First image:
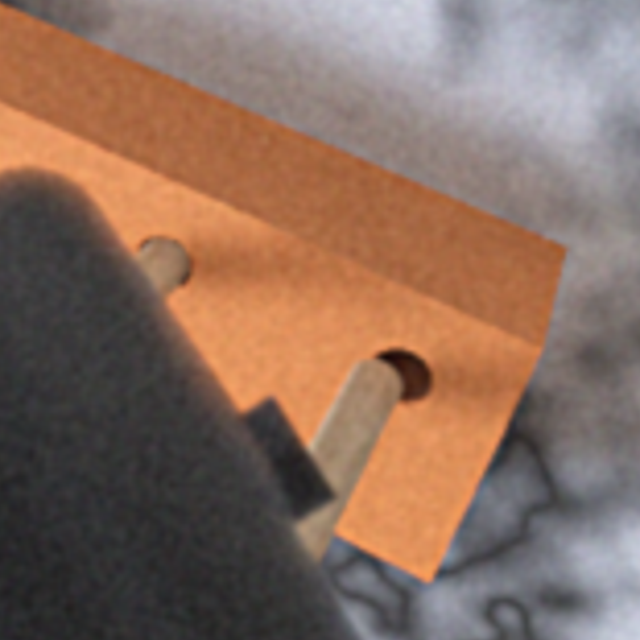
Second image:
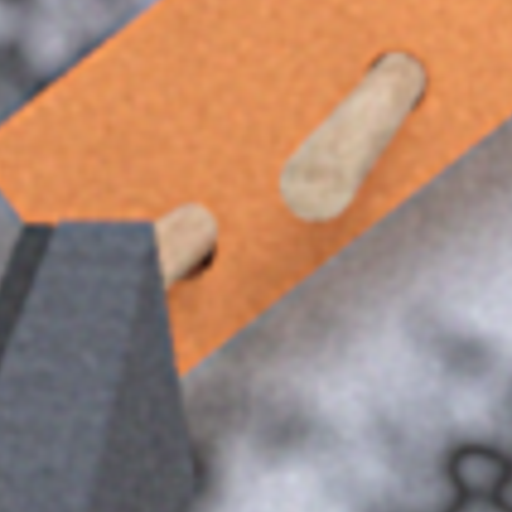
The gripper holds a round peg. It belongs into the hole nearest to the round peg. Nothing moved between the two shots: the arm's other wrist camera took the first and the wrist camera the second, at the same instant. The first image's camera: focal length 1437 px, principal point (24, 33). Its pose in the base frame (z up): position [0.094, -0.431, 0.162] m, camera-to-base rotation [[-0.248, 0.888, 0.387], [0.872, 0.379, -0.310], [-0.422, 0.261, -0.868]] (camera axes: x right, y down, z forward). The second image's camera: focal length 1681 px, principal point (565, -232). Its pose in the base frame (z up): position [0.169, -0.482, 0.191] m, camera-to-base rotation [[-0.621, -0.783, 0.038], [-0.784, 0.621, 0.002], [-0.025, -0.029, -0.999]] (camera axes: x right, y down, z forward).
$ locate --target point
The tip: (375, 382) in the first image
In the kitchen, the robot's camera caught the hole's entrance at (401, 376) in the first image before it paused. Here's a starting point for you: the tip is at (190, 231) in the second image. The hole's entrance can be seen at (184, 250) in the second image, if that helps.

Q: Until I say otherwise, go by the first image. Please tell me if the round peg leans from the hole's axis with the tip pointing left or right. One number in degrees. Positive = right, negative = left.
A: 2

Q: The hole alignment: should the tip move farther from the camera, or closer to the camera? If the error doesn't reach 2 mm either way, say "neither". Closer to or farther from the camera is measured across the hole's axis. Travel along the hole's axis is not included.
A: neither

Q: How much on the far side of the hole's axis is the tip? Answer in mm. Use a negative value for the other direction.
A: 1.1
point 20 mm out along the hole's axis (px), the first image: (351, 497)
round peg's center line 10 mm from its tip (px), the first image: (345, 440)
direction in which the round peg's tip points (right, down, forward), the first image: [0.46, -0.28, 0.84]
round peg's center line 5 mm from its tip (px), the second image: (175, 243)
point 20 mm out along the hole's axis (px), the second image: (118, 318)
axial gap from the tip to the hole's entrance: 1.1 mm
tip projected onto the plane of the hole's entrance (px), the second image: (193, 228)
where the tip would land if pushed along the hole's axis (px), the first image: (378, 376)

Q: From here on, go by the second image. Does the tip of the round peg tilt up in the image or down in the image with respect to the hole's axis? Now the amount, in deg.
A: down, 3°
